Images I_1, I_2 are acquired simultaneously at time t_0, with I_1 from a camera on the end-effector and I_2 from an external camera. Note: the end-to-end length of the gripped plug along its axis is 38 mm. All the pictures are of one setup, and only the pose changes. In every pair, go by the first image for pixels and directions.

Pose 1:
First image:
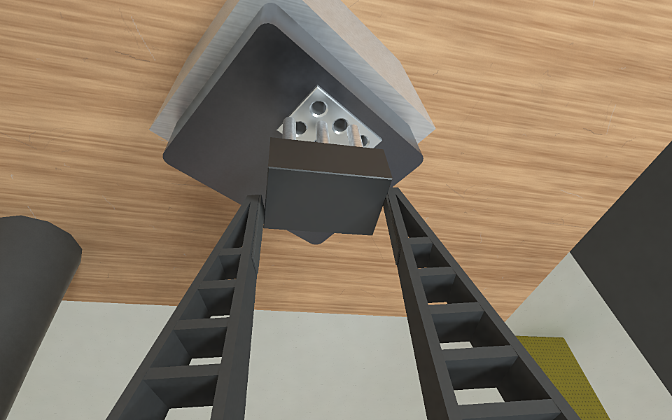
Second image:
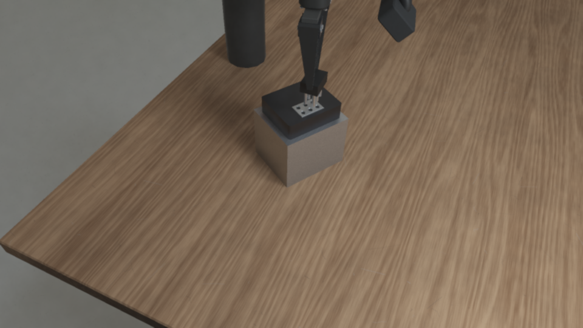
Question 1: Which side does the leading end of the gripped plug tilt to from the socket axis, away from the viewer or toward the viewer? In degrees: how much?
0.0°

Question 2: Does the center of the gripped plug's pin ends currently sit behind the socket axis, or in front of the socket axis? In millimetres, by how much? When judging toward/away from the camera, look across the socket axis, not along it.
in front, 5.5 mm

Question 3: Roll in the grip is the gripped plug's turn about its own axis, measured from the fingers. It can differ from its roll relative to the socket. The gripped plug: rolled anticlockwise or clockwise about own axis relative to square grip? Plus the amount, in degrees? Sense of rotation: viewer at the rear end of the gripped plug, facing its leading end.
clockwise, 11.6°

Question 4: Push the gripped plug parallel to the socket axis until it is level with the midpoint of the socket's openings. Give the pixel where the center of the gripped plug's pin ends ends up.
[317, 125]

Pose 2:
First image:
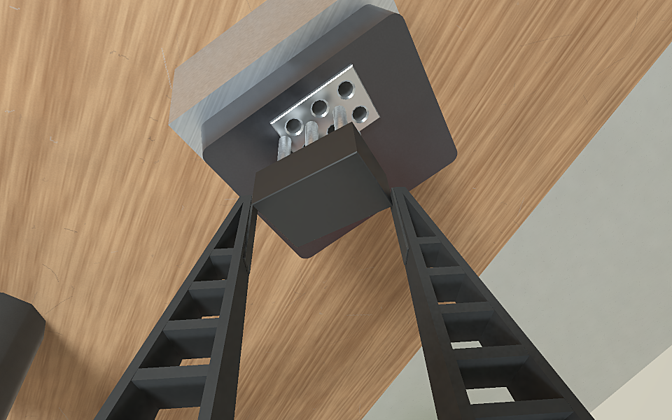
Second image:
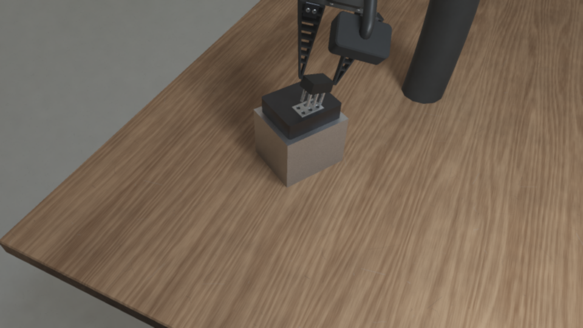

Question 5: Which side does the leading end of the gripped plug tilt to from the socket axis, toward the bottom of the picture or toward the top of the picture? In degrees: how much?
up, 8.9°

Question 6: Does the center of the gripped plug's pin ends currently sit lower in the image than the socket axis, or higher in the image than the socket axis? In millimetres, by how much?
lower, 4.9 mm

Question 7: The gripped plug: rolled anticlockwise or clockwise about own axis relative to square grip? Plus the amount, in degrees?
anticlockwise, 28.9°

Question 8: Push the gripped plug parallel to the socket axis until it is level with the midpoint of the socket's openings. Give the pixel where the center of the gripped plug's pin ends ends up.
[317, 133]

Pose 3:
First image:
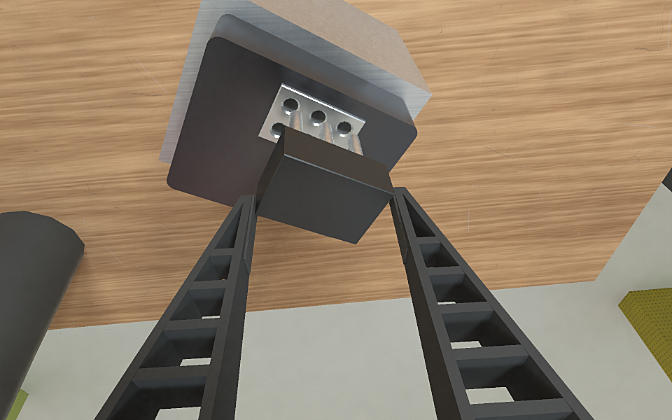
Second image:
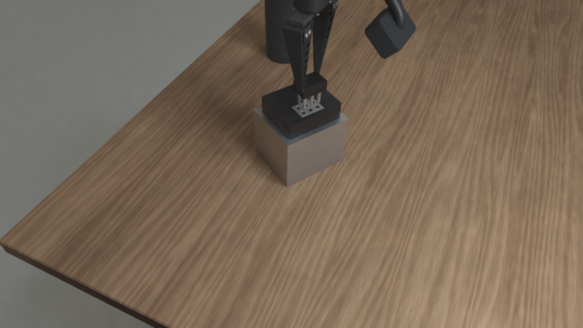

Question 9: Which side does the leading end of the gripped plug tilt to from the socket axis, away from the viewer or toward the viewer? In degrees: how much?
away, 1.1°

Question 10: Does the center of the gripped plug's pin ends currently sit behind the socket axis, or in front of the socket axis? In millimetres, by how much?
in front, 1.8 mm

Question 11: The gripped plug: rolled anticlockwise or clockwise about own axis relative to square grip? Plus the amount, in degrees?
clockwise, 28.4°

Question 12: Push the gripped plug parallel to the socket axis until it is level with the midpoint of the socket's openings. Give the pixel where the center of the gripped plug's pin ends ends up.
[317, 125]

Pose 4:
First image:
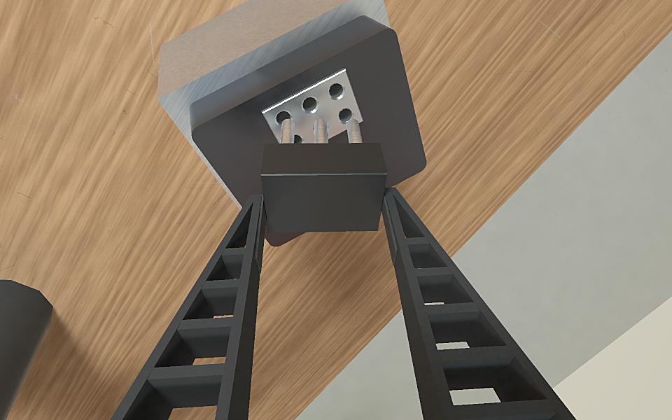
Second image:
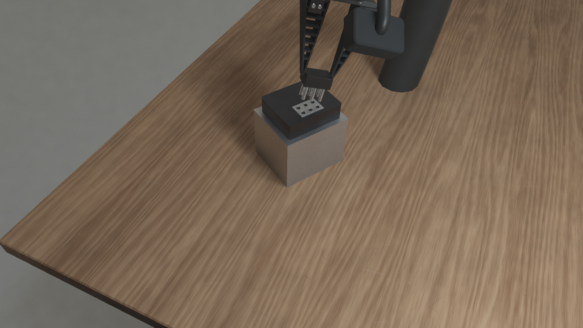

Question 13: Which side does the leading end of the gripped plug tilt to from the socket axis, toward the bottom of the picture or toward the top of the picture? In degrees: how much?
up, 6.2°

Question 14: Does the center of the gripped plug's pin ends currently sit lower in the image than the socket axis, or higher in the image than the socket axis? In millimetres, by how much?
lower, 1.7 mm

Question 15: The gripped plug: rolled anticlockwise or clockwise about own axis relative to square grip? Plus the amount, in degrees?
clockwise, 3.2°

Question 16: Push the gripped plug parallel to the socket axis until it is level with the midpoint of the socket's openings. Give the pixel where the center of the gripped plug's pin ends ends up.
[309, 122]

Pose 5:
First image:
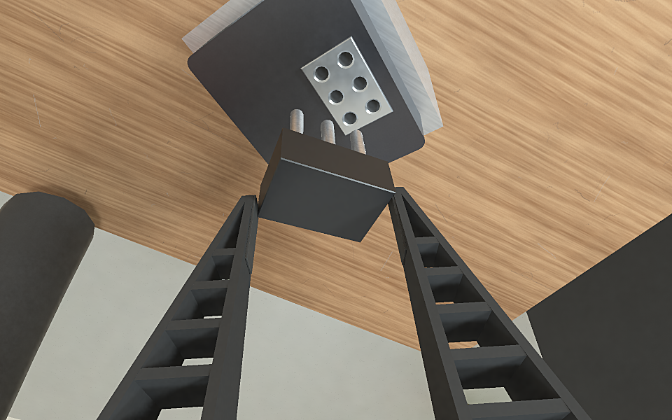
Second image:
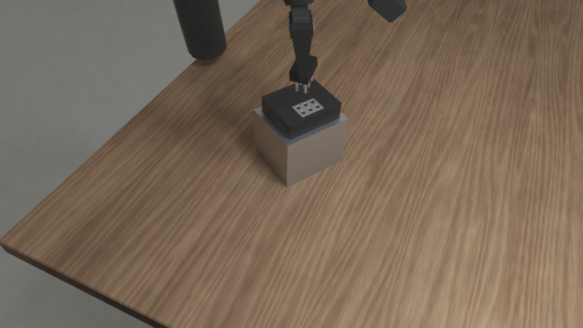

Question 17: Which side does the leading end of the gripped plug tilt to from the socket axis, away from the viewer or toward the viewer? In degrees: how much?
toward, 2.9°

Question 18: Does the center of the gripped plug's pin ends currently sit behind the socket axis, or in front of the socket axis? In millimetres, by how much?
behind, 7.4 mm

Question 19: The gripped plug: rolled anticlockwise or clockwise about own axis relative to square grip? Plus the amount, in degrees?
clockwise, 24.6°

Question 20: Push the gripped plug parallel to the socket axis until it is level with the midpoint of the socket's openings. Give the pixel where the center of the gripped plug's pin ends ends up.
[329, 103]
